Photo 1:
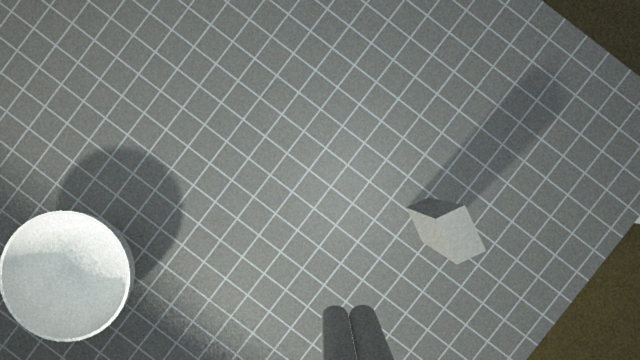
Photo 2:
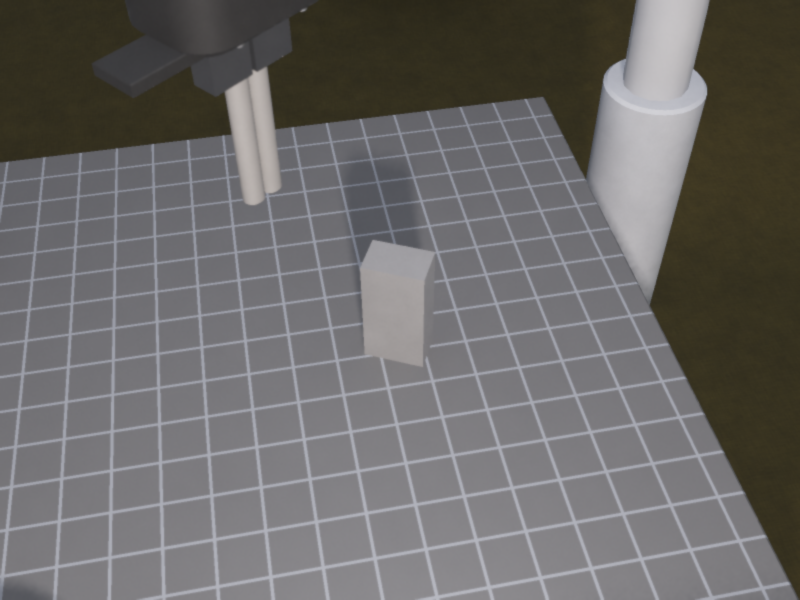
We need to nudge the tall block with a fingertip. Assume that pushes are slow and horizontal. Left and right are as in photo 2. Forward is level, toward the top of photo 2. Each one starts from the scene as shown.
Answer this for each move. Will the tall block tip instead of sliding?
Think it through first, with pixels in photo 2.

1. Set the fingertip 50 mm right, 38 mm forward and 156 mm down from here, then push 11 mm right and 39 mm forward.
Center of mass: [398, 305]
Path: [377, 345] to [395, 299]
The push is 53 mm up, and the edge of the base is 13 mm past the center of mass.
Tipping takes table friction over about 0.2, and most tables have more.
Answer: Yes.

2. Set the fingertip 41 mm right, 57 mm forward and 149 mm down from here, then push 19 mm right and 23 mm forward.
Center of mass: [398, 305]
Path: [363, 316] to [394, 289]
The push is 60 mm up, and the edge of the base is 15 mm past the center of mass.
Tipping takes table friction over about 0.2, and most tables have more.
Answer: Yes.
